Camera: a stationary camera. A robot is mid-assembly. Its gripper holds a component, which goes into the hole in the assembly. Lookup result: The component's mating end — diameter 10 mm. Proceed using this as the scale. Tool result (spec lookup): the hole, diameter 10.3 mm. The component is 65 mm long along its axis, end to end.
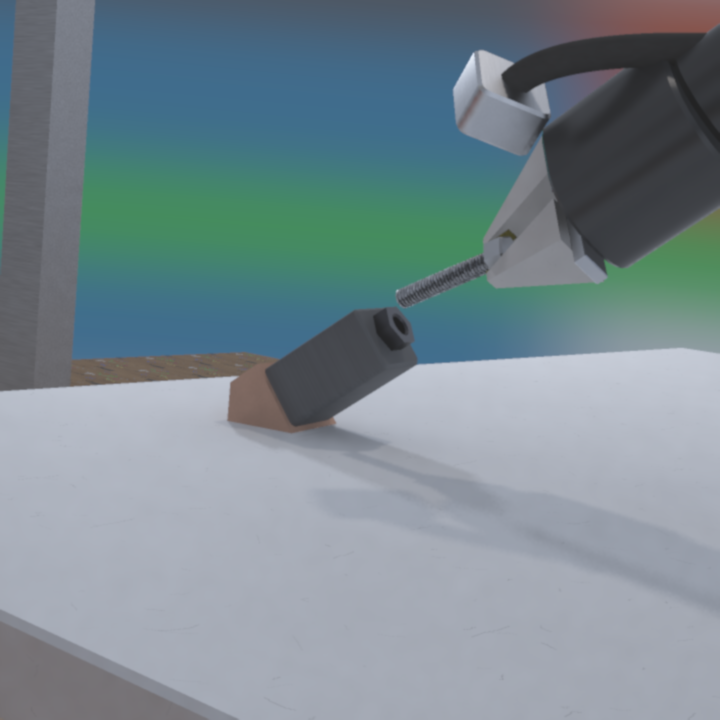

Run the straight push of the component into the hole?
No. Swing the component's tail end 8.3° up in the image and 11.1° away from the camera, pivoting on its tip. Shift the component 10.0 mm down in the image and 6.3 mm away from the camera. Then push it straight in.
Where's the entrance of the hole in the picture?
x=400, y=324
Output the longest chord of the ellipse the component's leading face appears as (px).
20 px
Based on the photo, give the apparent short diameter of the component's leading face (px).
11 px
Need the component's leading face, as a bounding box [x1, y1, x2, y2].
[395, 289, 408, 308]
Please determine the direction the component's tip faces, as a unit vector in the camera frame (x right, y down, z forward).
[-0.74, 0.30, 0.60]
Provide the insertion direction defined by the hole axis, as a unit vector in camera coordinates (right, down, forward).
[-0.75, 0.48, 0.45]
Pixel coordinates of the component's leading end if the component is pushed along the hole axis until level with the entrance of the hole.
x=385, y=310
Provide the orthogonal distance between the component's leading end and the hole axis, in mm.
11.8 mm
